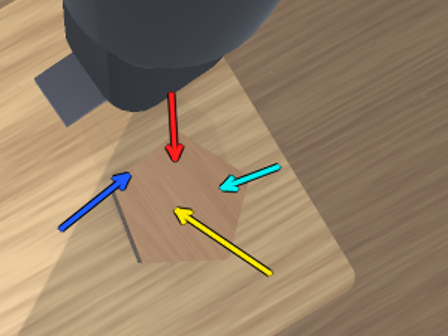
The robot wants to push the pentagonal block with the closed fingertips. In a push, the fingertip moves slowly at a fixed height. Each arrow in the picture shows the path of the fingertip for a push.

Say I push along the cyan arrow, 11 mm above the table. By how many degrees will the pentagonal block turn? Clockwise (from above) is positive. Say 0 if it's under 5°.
0
